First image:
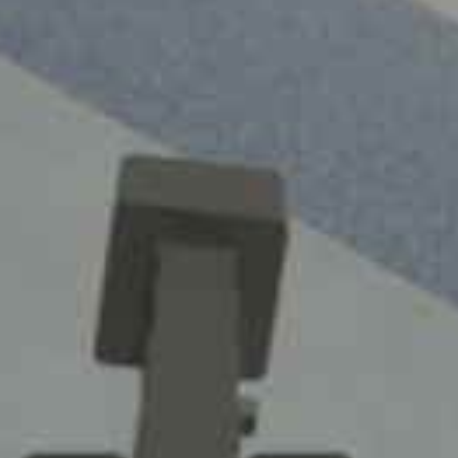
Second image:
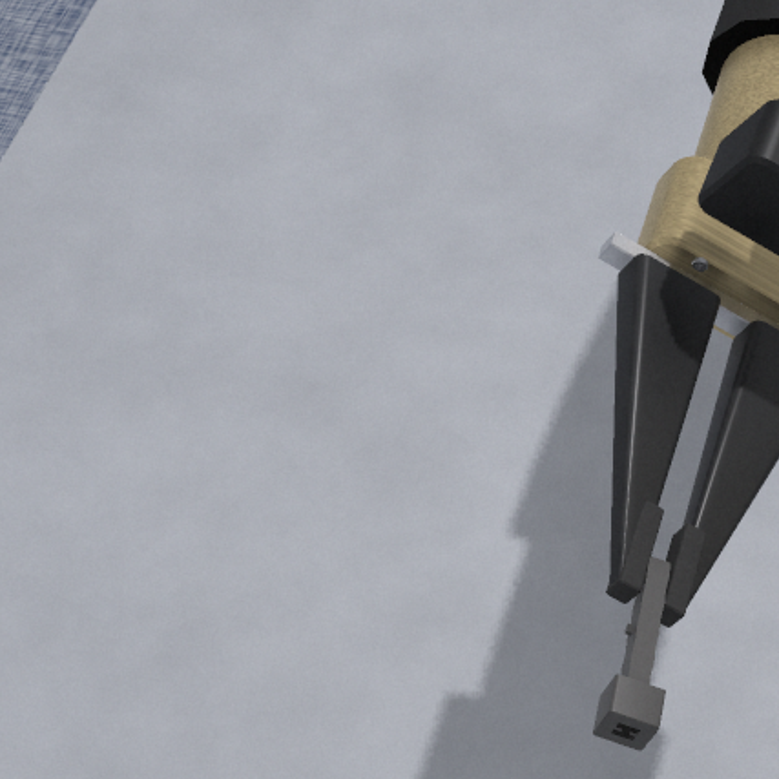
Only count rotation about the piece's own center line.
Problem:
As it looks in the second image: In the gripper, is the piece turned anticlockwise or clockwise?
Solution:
Anticlockwise
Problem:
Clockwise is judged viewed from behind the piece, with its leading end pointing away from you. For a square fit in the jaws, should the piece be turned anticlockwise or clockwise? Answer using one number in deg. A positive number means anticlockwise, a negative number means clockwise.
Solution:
9
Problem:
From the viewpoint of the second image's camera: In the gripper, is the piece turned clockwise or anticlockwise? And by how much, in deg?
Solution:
Anticlockwise, 9°
